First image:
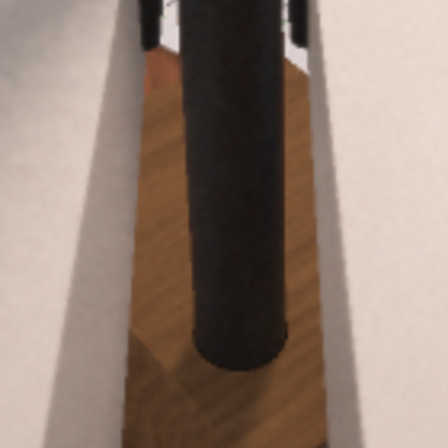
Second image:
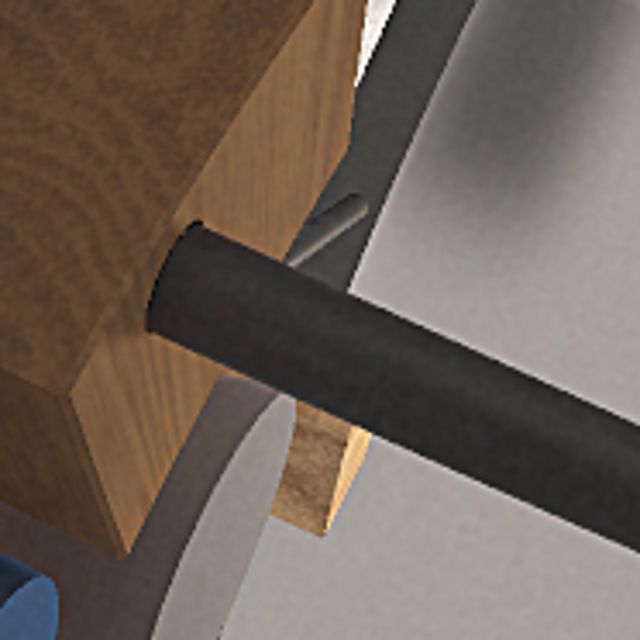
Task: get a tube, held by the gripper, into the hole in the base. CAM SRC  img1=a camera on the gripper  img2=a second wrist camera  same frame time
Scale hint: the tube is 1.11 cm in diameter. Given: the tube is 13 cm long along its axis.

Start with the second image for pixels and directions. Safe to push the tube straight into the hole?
Yes. It's lined up and straight, so push it straight in.
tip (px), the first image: [240, 330]
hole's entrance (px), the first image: [240, 330]
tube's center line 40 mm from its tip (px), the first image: [232, 77]
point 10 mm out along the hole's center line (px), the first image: [238, 273]
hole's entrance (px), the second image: [175, 277]
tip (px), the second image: [175, 278]
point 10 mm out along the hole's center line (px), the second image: [266, 318]
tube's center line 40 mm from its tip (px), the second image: [552, 450]
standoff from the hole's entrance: 0 mm
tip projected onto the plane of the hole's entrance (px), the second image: [174, 277]
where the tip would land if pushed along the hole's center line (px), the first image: [240, 331]
